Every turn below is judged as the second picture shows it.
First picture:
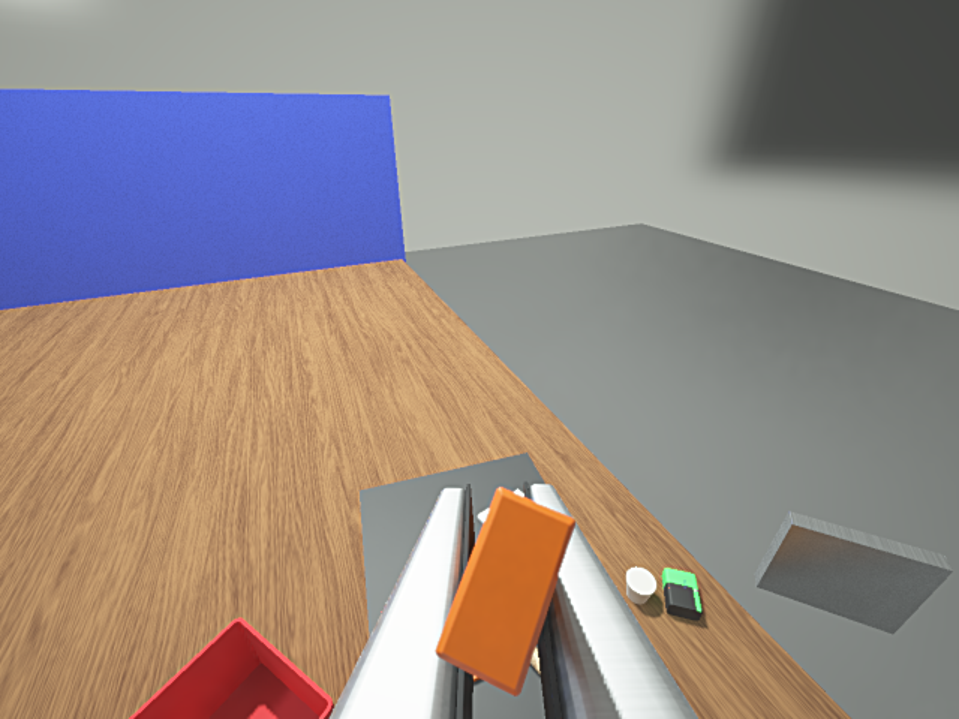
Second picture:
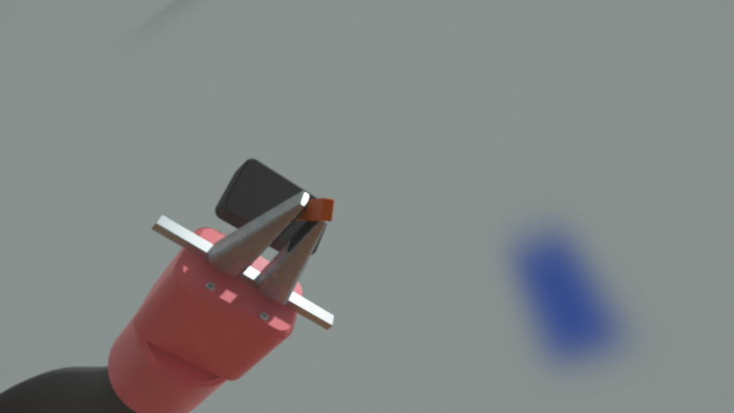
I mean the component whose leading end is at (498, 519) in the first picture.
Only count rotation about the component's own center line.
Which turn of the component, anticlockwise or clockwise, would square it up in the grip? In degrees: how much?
clockwise, 25°
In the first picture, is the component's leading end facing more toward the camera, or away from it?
away
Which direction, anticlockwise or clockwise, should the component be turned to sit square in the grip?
clockwise
